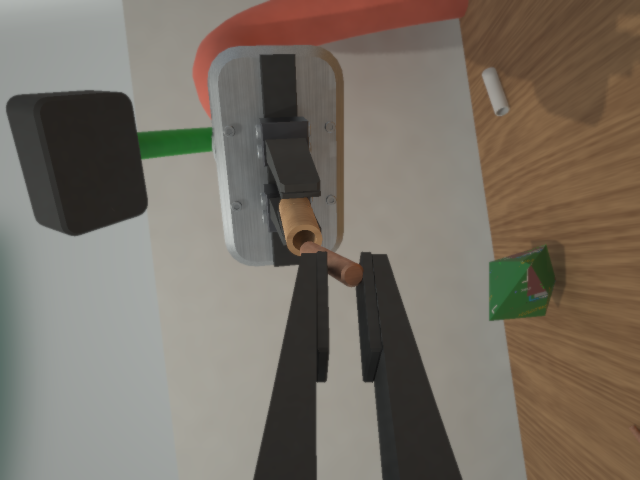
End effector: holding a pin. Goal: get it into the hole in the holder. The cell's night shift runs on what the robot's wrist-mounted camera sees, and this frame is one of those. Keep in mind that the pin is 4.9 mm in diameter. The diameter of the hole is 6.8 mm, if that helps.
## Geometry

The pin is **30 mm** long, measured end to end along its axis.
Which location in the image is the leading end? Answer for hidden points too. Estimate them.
(308, 250)
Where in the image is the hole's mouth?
(304, 240)
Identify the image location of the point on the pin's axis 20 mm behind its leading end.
(335, 265)
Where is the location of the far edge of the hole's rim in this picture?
(307, 250)
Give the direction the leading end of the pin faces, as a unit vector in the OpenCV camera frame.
[-0.32, -0.14, 0.94]
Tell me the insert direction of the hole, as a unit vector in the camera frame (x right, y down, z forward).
[-0.18, -0.47, 0.86]
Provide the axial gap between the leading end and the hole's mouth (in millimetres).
12.0 mm
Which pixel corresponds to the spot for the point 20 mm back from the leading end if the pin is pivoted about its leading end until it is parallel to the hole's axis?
(321, 295)
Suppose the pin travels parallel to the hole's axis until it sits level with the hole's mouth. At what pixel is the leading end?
(302, 229)
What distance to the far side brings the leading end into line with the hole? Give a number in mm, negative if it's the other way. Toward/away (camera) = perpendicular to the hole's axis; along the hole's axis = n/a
3.6
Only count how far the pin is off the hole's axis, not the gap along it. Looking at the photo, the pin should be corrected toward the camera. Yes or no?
No
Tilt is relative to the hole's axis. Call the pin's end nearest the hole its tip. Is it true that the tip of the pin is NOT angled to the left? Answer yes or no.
no
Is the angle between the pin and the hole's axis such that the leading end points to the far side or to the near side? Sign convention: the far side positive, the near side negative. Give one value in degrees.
17
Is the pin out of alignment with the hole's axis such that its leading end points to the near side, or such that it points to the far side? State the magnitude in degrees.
far side, 17°
